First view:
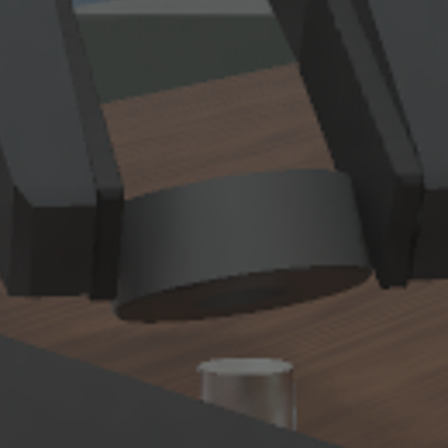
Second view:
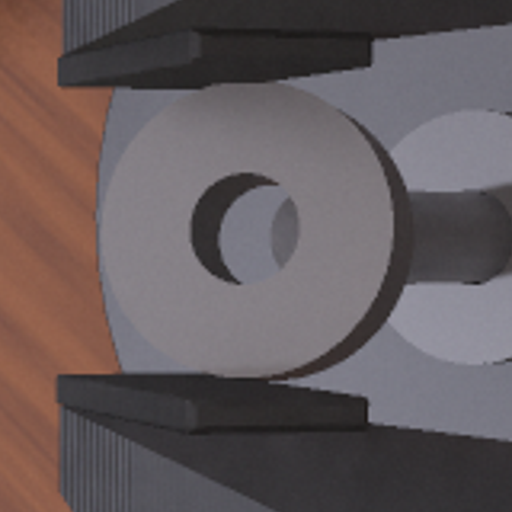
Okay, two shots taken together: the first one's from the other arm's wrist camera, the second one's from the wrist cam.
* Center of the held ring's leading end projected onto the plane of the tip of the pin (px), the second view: (312, 238)
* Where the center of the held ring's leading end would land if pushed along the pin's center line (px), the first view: (246, 366)
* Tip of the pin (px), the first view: (245, 366)
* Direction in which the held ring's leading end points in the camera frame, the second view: [0.36, 0.05, 0.93]
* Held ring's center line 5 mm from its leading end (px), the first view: (227, 232)
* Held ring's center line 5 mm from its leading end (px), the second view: (253, 231)
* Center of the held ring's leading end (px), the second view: (271, 238)
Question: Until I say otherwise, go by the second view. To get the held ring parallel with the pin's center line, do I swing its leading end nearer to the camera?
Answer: Yes
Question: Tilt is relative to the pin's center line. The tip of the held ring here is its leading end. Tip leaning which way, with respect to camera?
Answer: Away from the camera.
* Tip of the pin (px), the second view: (312, 237)
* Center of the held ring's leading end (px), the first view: (241, 297)
